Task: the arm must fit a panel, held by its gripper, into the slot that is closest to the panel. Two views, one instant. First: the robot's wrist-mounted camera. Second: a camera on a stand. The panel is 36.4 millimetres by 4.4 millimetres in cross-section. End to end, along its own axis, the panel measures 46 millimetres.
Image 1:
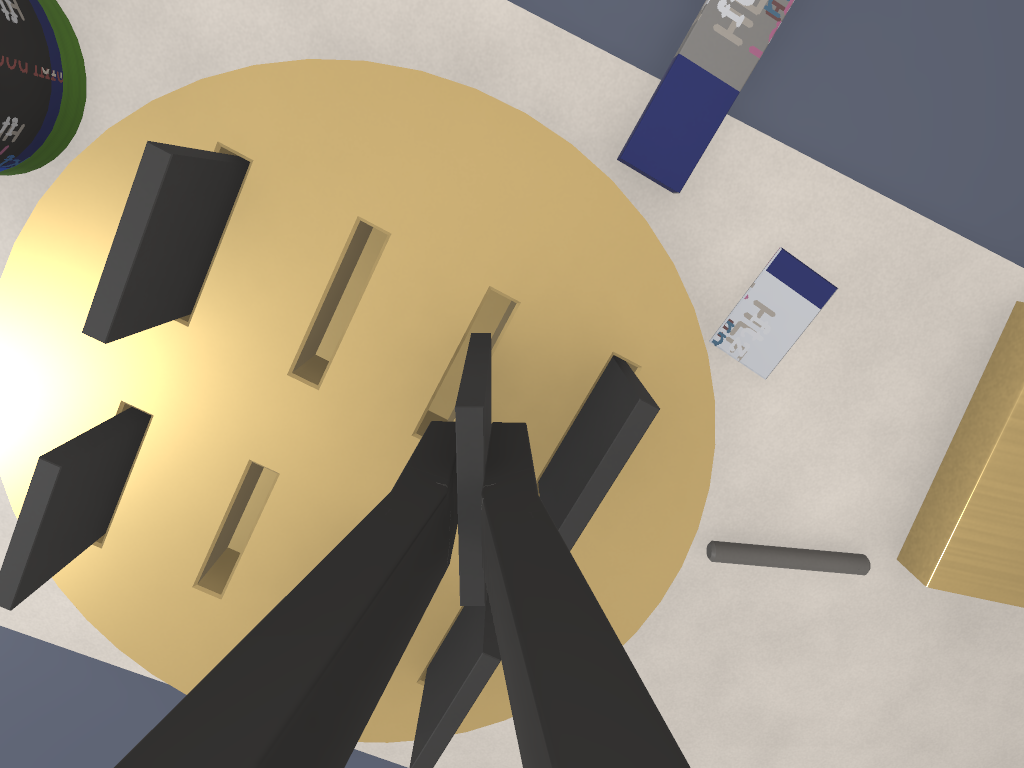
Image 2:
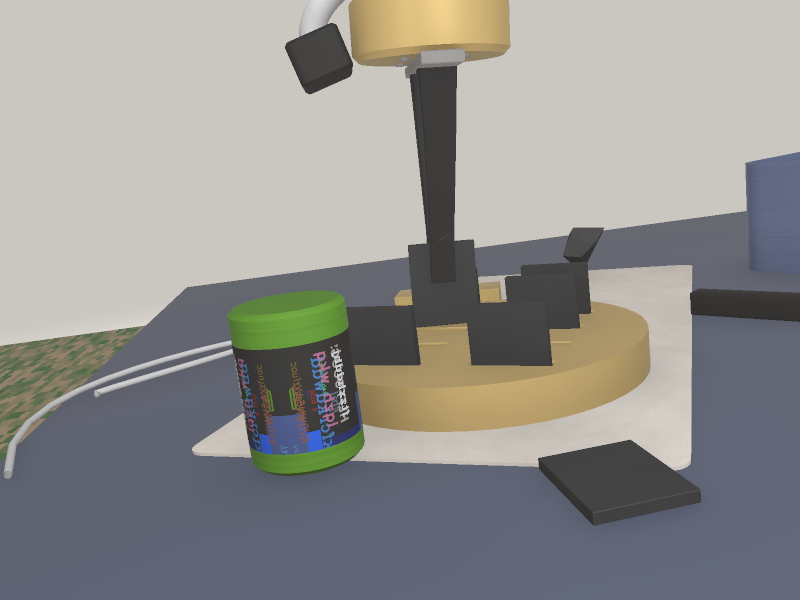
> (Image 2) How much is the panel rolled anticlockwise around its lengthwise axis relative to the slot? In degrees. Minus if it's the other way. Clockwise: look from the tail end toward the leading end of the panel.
27.7

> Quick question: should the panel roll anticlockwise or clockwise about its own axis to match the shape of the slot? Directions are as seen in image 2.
clockwise

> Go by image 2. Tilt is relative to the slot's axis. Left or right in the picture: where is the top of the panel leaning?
Right

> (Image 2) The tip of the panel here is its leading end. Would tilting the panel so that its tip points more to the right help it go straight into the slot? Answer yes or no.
yes

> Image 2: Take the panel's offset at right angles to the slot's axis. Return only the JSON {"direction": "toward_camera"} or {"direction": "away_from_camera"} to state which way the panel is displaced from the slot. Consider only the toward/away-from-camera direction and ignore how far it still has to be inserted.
{"direction": "away_from_camera"}

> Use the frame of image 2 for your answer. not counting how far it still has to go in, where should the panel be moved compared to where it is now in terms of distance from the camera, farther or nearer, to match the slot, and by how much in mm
nearer, 5 mm

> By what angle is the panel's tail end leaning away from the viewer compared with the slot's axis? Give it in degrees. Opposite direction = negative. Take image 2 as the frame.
0.6
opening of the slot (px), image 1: (464, 371)
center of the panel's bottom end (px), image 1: (482, 409)
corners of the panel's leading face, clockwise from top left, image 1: (471, 332), (491, 332), (491, 479), (473, 479)
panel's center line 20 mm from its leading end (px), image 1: (478, 445)
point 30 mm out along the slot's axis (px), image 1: (452, 414)
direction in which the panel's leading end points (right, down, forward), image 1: [-0.01, -0.32, 0.95]
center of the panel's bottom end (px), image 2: (446, 324)
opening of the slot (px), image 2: (432, 329)
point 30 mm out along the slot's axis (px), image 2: (425, 276)
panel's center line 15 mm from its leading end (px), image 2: (444, 297)
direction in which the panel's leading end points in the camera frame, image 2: [0.08, 0.98, 0.19]
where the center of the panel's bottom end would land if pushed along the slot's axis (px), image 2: (446, 325)
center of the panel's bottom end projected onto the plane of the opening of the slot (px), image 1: (482, 407)
